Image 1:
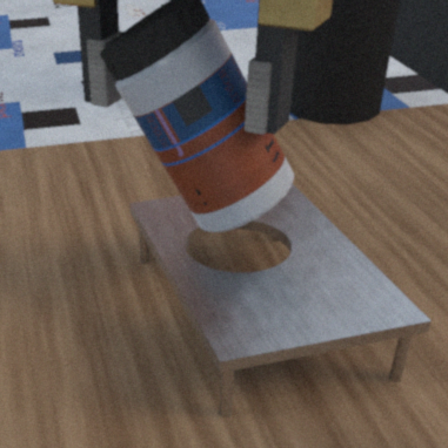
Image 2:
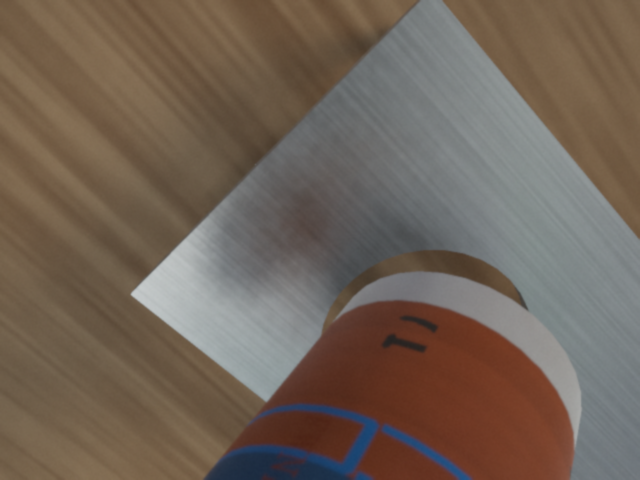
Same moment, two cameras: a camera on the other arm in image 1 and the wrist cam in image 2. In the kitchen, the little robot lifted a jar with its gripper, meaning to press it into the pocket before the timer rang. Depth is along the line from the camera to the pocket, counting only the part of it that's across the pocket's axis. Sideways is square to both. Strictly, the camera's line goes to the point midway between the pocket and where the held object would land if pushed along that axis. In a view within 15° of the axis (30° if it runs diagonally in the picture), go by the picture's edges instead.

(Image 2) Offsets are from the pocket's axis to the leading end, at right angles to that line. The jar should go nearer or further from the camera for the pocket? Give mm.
Further, 5.7 mm.
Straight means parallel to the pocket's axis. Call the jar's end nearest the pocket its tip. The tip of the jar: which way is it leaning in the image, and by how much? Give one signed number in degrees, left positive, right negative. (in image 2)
-31°
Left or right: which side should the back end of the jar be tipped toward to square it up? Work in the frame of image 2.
Right
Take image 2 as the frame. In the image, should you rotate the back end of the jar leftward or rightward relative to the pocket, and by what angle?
Rightward, 31°
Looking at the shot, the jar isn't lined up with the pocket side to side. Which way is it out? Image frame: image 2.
Right
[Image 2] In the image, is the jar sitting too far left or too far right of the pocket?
Right
